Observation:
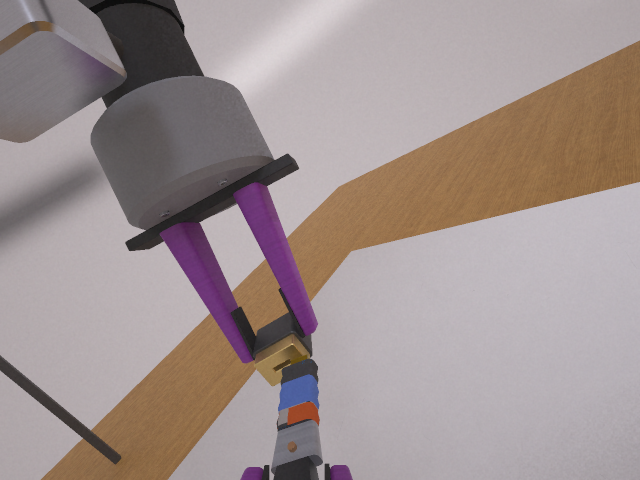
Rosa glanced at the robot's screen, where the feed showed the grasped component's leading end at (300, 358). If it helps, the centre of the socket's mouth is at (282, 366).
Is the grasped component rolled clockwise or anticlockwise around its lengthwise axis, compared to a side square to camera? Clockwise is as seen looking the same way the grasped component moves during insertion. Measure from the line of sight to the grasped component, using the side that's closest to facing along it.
Anticlockwise
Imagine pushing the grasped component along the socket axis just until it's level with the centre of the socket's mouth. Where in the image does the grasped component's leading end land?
(300, 357)
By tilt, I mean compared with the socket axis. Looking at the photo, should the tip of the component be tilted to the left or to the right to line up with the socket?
To the left.
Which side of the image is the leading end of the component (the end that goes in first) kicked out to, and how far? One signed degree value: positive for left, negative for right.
-2°
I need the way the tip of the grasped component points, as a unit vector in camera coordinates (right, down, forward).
[-0.03, -0.43, 0.90]
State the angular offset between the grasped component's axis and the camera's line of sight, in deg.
45
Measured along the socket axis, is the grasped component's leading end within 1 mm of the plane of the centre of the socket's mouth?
Yes
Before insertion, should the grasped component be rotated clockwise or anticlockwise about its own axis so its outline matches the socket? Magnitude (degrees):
7 degrees anticlockwise
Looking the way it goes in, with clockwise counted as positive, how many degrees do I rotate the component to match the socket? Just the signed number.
-7
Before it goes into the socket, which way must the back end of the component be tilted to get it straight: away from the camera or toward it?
The back end must be tilted 5° toward the camera.
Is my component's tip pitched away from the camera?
No.
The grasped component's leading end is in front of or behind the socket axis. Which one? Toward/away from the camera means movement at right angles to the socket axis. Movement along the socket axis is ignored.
In front
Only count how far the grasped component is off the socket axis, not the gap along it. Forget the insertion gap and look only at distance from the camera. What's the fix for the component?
Move it away from the camera.
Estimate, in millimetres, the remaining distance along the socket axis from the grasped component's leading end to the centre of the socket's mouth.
0.5 mm
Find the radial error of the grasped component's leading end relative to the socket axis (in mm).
10.1
